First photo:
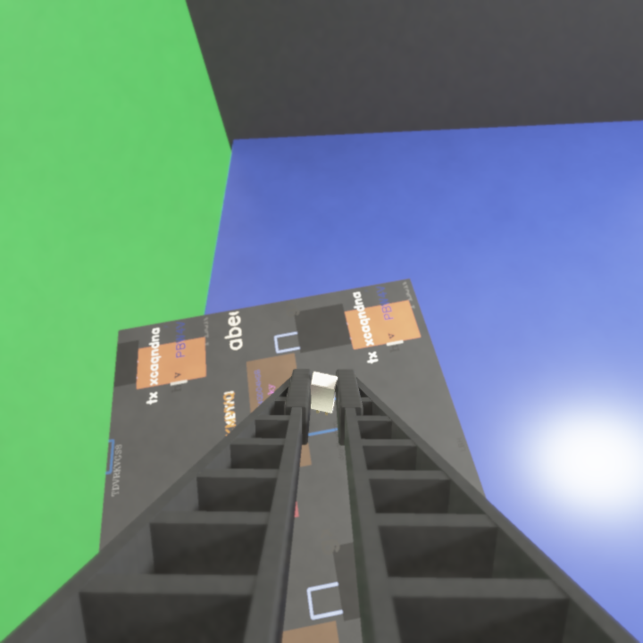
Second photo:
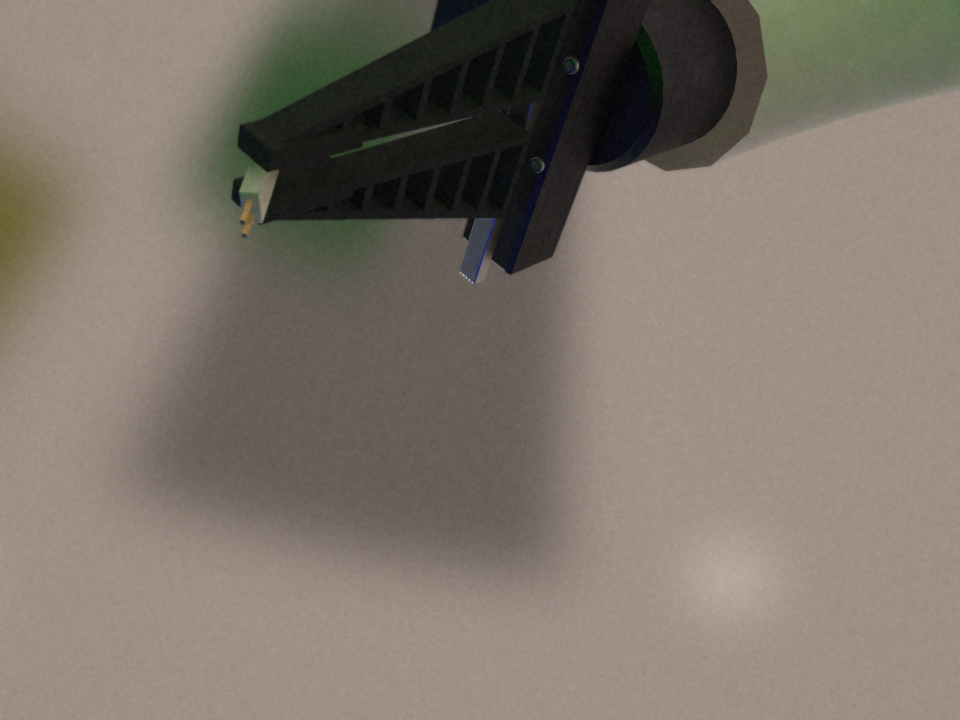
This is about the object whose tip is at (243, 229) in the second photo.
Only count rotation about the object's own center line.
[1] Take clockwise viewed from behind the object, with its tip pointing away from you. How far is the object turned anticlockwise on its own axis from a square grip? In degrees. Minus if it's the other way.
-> -12
